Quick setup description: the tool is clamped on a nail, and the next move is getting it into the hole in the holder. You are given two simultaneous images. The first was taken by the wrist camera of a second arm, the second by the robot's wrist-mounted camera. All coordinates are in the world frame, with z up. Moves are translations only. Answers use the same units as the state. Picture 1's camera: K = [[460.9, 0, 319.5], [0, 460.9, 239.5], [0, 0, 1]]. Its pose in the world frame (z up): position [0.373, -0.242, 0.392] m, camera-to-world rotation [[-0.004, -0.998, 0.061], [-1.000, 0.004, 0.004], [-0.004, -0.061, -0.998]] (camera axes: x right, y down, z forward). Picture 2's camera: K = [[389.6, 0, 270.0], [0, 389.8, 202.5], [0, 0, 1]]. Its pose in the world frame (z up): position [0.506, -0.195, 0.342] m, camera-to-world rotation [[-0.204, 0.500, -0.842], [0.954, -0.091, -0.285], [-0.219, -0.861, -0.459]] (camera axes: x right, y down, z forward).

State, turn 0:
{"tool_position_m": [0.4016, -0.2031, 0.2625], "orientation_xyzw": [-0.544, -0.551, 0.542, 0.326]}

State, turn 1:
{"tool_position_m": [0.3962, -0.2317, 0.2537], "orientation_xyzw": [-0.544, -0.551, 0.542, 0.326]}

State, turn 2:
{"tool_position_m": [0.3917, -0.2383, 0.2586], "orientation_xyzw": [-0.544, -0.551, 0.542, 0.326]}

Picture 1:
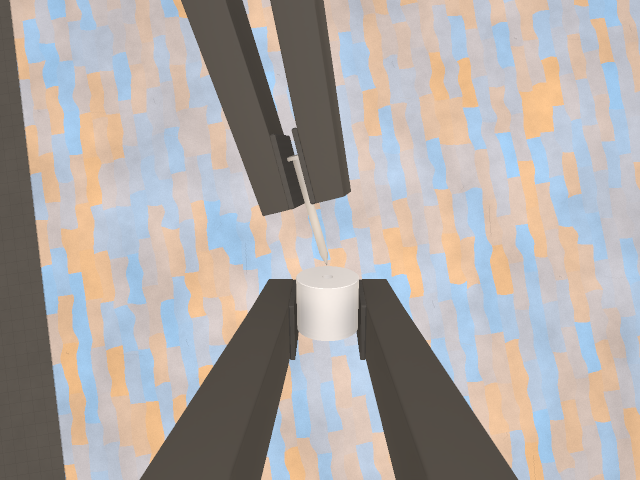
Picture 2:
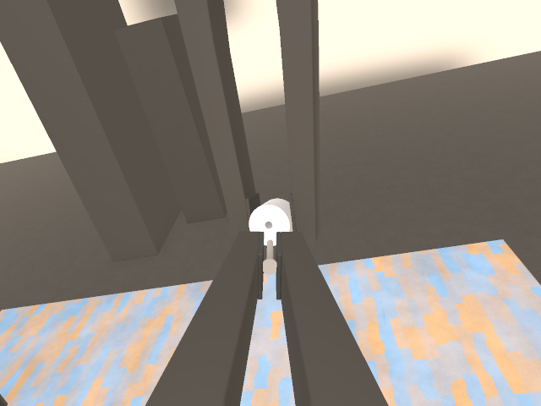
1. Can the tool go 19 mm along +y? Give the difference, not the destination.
[0.0000, 0.0190, 0.0000]

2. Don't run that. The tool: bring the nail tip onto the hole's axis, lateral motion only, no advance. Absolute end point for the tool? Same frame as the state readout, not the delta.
[0.3895, -0.2384, 0.2646]
